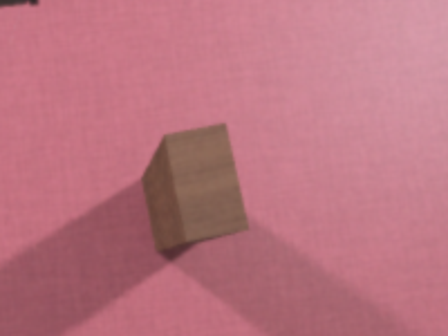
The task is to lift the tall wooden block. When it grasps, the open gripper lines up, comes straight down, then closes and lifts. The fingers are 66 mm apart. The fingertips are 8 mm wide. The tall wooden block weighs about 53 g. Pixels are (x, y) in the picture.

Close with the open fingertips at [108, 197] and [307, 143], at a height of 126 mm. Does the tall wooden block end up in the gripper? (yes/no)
yes
